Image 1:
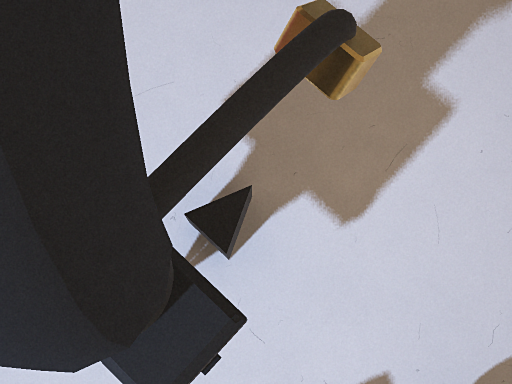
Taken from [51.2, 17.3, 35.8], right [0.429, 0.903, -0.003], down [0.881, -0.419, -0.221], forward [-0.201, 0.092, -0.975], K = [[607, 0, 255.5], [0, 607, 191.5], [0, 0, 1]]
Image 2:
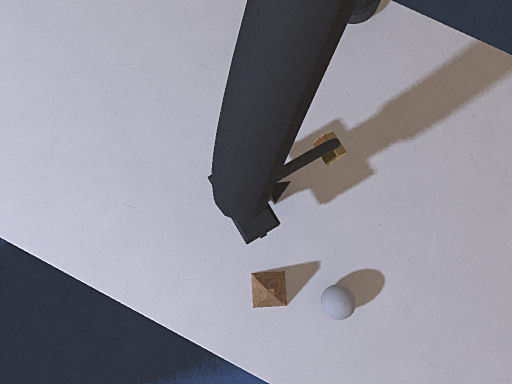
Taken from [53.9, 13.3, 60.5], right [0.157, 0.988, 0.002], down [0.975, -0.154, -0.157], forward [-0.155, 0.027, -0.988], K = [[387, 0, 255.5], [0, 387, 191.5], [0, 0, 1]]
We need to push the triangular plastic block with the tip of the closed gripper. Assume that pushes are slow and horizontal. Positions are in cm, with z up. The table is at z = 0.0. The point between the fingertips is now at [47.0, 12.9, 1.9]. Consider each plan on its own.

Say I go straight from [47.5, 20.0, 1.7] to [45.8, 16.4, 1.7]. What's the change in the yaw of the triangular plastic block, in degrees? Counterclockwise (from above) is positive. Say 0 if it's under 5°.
-55

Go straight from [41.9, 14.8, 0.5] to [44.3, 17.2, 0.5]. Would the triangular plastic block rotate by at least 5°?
Yes
